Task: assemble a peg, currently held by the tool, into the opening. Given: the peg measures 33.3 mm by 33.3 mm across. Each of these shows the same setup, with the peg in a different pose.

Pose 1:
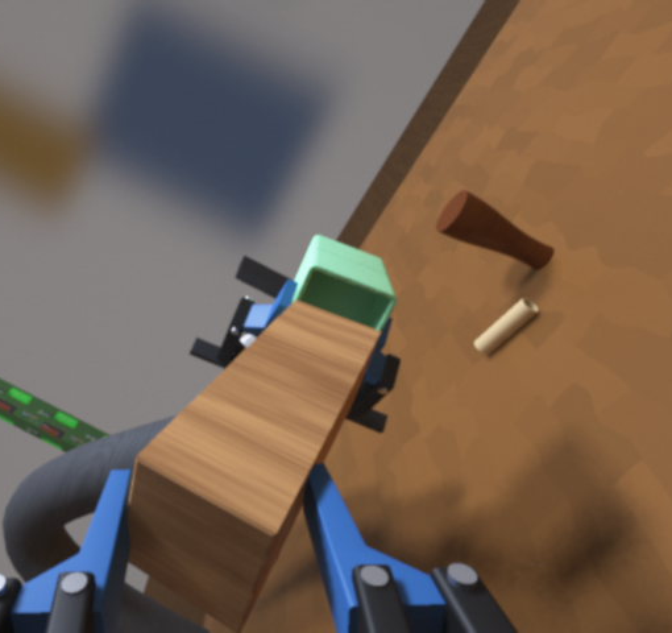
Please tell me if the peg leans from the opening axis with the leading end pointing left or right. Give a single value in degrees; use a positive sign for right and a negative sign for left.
15
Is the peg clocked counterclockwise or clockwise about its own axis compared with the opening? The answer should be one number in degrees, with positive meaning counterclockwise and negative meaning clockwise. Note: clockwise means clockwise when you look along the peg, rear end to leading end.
7
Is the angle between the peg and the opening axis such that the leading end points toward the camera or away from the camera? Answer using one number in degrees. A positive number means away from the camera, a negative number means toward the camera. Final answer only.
-1
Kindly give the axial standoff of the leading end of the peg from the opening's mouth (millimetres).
31 mm

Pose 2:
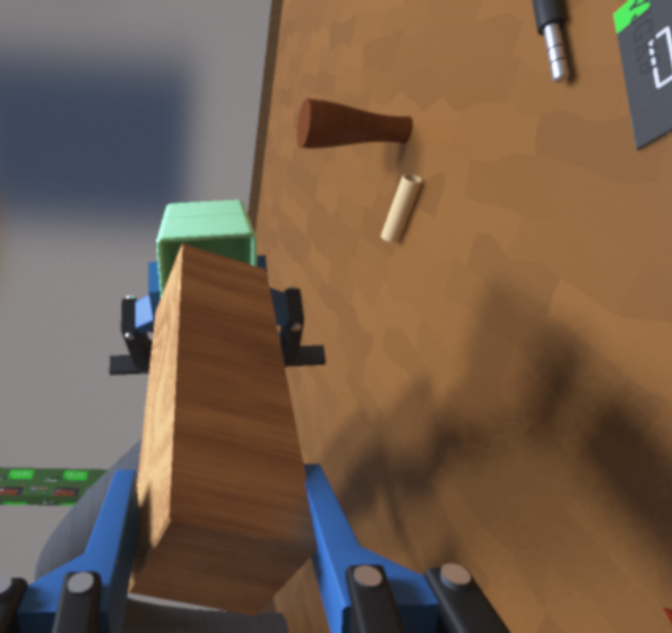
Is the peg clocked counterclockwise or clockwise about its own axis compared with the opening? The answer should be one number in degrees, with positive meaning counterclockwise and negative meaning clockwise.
-23
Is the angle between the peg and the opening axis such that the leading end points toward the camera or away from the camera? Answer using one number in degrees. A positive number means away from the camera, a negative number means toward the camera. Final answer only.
-14
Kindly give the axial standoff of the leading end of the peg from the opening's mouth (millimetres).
9 mm

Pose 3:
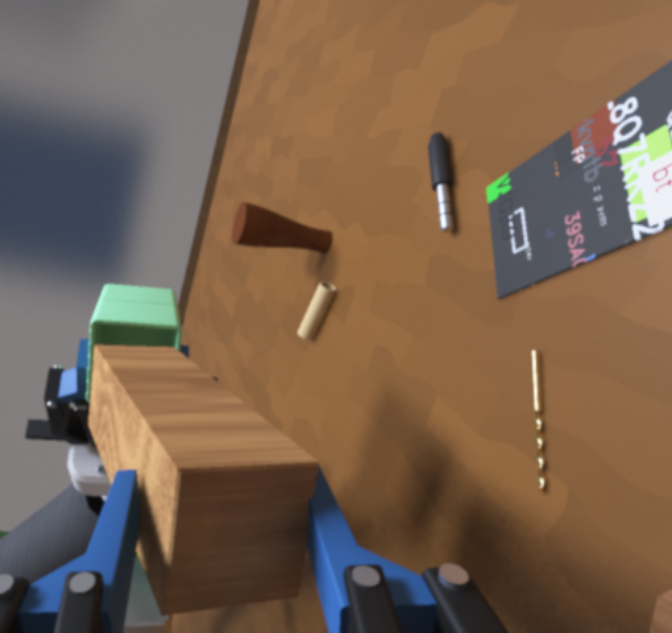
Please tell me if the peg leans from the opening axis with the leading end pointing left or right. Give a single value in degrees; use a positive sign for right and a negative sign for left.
-14
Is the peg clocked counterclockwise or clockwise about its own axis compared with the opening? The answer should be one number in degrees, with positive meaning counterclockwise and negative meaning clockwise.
-2
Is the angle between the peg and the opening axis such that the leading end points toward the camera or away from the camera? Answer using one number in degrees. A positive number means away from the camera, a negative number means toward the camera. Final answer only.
7
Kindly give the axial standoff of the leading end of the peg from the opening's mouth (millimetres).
14 mm

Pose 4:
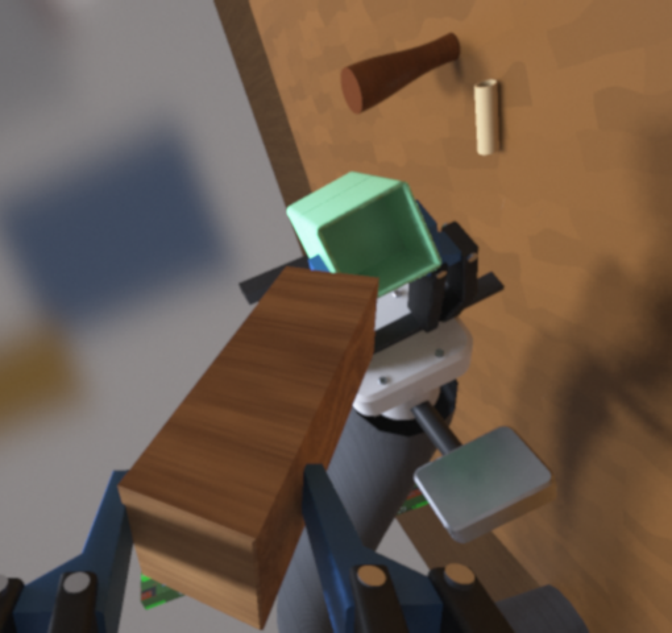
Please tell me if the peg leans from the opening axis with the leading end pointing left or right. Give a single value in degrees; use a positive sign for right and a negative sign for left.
28
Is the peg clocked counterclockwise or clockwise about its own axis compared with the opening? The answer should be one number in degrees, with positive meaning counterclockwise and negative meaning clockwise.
-26
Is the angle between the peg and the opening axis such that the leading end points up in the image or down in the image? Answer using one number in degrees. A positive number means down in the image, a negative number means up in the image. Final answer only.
-15
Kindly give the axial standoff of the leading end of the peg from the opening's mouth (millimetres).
22 mm

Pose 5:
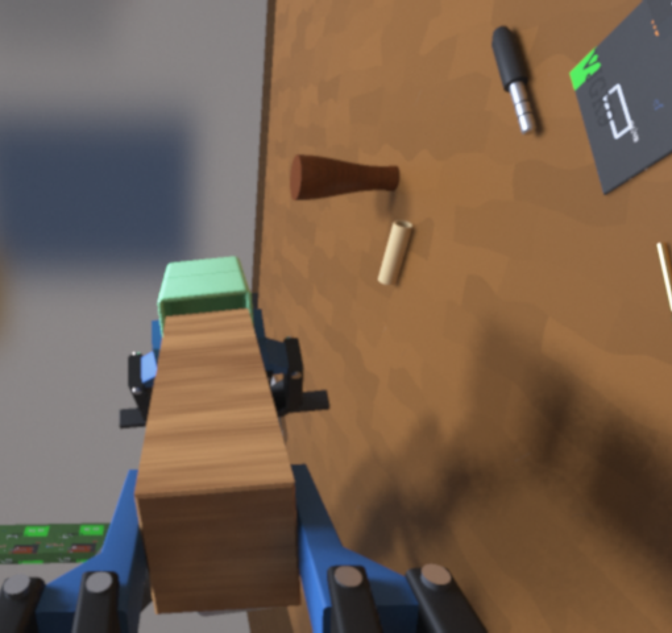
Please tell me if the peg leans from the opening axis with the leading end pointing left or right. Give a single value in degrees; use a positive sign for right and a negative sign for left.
0
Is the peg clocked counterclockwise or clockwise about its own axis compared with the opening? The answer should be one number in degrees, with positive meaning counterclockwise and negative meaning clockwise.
0
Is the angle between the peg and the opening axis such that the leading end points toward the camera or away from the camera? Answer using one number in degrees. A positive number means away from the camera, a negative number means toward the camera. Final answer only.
-1
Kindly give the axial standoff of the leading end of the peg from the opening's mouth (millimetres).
9 mm

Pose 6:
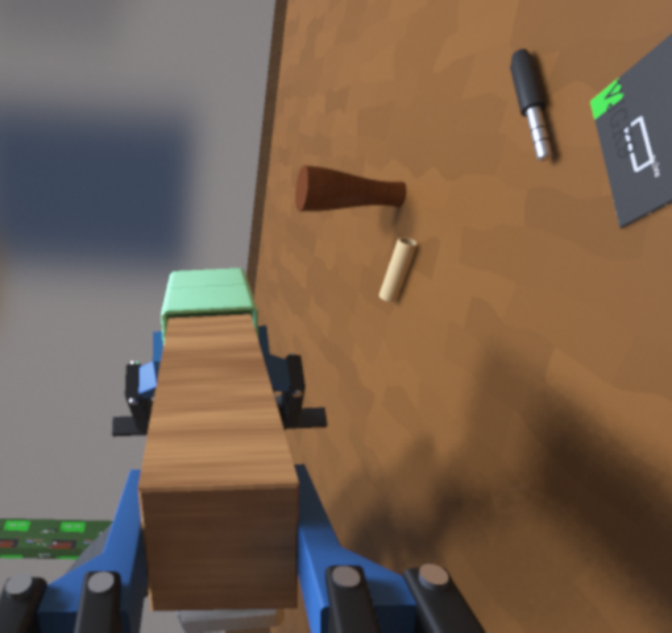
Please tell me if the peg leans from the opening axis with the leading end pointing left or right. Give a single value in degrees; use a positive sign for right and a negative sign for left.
0
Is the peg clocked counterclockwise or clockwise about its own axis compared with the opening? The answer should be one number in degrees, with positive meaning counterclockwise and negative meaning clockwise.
0
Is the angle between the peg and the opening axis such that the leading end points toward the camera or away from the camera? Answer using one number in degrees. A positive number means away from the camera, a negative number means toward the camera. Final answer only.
0
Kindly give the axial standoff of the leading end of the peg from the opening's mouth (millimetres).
1 mm
